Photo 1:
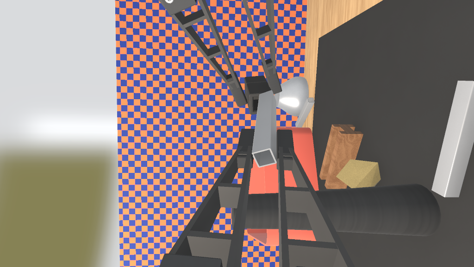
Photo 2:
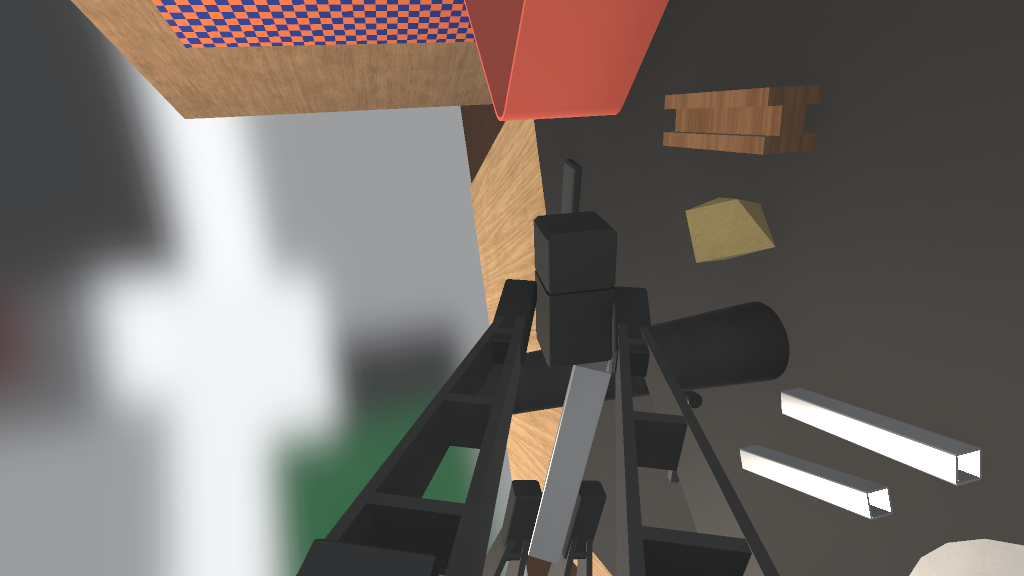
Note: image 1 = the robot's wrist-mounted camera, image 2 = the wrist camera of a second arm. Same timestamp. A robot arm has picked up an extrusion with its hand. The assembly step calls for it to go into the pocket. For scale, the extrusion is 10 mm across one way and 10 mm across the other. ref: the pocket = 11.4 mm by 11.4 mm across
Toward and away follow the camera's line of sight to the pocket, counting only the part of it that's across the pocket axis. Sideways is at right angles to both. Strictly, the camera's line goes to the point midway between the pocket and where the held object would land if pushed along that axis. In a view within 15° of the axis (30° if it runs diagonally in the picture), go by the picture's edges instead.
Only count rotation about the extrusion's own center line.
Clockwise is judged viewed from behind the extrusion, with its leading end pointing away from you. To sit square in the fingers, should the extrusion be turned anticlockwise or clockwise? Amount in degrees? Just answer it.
clockwise, 21 degrees
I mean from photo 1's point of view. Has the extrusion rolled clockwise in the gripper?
no
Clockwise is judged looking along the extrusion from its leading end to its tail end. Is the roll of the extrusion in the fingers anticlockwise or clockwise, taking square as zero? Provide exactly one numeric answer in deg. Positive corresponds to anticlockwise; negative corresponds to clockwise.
-21
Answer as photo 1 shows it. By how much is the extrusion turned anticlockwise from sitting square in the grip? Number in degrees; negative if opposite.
+21
